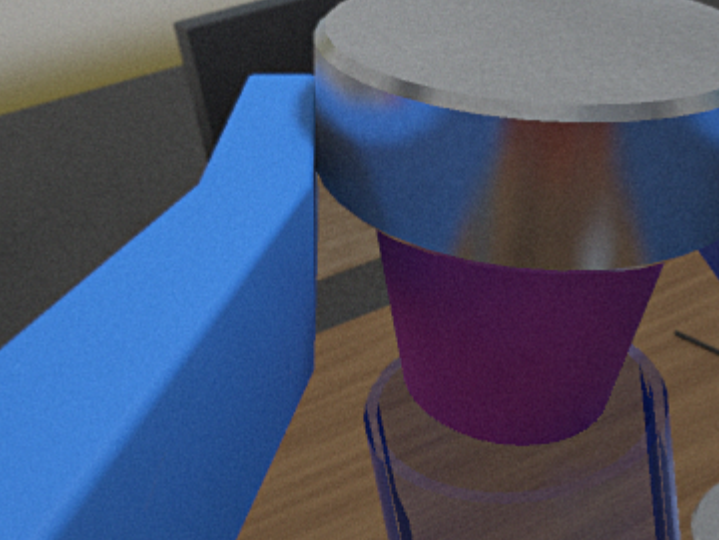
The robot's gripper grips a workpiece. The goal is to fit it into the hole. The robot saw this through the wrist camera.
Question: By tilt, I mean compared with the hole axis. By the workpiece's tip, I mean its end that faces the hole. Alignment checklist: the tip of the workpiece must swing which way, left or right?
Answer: right

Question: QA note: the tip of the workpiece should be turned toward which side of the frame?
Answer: Right

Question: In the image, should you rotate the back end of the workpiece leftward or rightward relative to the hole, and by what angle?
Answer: Leftward, 11.1°

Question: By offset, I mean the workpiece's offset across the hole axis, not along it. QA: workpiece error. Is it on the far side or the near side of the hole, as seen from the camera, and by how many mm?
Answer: Far side, 0.9 mm

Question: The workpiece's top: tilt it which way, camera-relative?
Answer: Away from the camera.
